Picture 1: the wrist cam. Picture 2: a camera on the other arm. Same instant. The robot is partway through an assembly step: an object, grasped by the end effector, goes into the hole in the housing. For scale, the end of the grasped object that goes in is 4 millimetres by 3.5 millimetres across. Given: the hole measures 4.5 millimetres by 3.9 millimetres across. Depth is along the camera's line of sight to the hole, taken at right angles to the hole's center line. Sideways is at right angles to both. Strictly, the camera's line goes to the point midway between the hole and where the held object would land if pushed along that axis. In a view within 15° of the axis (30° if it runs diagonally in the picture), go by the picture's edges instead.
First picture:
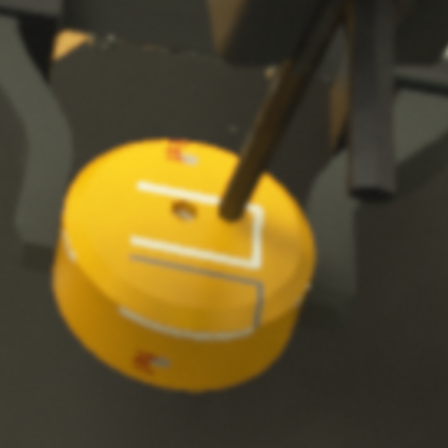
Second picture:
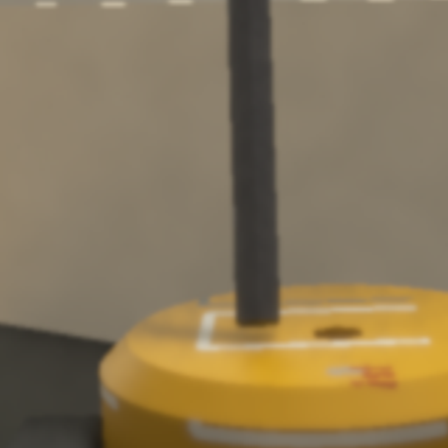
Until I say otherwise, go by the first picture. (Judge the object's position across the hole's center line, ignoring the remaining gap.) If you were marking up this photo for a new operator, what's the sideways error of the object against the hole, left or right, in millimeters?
Right, 6.1 mm
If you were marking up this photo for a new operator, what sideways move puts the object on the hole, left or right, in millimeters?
Left, 6.1 mm
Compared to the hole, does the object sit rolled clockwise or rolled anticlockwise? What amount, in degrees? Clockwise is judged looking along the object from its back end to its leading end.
Can't tell exactly from this view: somewhere between 20 degrees clockwise and 19 degrees anticlockwise. I'd look again from closer, or from another side.
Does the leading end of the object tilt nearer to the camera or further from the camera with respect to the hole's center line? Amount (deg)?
further, 21 degrees
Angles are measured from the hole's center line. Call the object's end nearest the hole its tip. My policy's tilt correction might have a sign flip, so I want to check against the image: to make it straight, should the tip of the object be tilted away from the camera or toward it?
The tip should be tilted toward the camera.
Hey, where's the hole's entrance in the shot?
(184, 210)
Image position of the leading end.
(229, 212)
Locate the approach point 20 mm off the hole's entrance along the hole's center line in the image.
(209, 114)
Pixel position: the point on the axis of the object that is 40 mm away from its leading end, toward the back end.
(284, 97)
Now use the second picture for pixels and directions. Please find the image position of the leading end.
(258, 325)
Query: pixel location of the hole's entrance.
(337, 333)
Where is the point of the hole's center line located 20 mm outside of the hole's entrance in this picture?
(330, 80)
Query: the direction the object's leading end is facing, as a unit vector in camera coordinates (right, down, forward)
[0.03, 0.98, -0.17]
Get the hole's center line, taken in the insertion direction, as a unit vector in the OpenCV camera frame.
[0.04, 0.98, 0.20]
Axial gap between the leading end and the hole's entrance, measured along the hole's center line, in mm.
1.0 mm
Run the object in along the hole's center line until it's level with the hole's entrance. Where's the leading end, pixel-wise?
(258, 337)
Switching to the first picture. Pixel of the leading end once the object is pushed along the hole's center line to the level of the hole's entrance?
(227, 216)
